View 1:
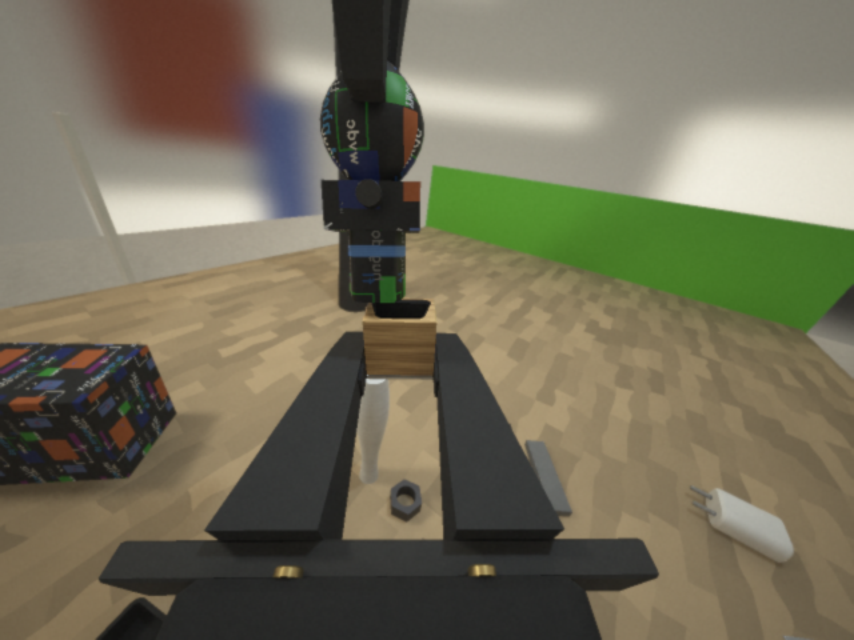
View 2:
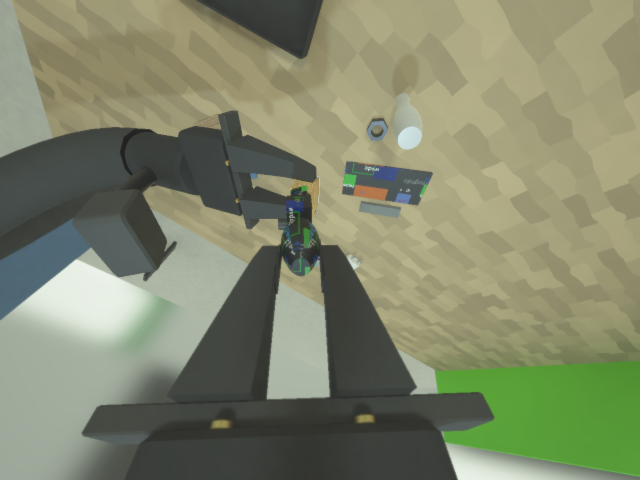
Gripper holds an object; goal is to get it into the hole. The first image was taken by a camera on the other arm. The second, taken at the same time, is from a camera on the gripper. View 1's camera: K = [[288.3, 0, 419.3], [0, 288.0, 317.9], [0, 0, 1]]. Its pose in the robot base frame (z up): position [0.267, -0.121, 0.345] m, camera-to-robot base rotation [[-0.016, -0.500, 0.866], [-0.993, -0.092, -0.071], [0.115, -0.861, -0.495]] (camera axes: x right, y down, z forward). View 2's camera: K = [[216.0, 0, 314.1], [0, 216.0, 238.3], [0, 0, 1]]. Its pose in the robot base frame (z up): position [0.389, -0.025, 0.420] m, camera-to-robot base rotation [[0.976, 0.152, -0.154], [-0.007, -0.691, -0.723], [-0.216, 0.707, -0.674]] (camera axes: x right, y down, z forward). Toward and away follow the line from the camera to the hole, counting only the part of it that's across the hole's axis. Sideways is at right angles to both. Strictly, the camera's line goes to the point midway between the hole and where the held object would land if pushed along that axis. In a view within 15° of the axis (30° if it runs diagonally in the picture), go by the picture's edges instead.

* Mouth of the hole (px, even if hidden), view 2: (301, 204)
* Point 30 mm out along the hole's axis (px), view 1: (400, 215)
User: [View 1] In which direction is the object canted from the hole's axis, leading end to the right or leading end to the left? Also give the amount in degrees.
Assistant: Left, 1°
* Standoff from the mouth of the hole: 3 mm
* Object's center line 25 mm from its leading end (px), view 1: (374, 218)
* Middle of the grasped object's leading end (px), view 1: (376, 299)
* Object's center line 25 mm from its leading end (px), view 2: (299, 218)
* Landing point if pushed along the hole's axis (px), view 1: (377, 308)
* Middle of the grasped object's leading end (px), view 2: (299, 197)
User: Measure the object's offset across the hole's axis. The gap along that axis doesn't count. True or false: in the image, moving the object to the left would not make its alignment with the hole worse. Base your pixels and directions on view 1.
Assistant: False
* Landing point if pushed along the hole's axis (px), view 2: (300, 194)
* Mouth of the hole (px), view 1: (400, 308)
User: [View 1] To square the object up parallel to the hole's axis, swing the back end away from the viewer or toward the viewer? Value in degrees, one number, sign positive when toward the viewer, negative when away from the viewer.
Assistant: 18
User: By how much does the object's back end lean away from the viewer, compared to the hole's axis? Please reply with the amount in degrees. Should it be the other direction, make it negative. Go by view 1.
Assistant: 18
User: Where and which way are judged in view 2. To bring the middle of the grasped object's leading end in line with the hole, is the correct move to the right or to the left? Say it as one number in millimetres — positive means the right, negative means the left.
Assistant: 4
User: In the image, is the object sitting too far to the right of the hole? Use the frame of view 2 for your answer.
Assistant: No
